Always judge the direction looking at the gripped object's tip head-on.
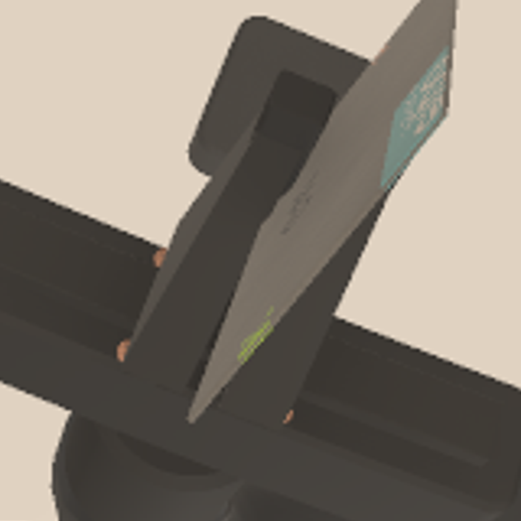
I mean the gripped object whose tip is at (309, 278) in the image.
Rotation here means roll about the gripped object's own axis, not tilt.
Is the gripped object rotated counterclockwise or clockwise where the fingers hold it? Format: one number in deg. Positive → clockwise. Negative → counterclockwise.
13.4
